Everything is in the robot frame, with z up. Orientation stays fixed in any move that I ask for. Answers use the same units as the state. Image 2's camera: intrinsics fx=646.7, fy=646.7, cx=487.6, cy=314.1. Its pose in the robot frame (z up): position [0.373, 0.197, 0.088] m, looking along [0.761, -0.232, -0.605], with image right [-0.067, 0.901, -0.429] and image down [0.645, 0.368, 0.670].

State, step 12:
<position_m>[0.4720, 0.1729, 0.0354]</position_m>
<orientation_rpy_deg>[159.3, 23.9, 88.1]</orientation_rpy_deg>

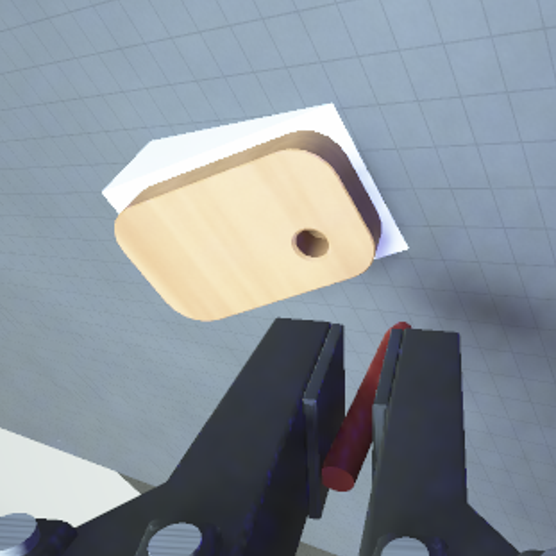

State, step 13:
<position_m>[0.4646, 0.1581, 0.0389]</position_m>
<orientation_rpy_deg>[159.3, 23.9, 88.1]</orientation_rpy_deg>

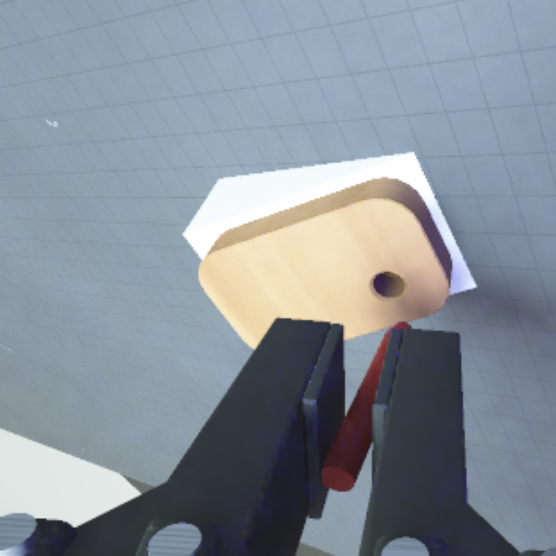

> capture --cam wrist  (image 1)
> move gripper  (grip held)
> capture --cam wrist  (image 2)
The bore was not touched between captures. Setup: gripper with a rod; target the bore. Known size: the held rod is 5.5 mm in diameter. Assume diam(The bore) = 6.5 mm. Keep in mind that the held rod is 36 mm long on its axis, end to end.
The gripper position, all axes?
[0.4646, 0.1581, 0.0389]

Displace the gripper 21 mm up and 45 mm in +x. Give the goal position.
[0.5096, 0.1581, 0.0599]

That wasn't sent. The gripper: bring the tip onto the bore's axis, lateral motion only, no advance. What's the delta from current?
[-0.0015, -0.0041, 0.0015]
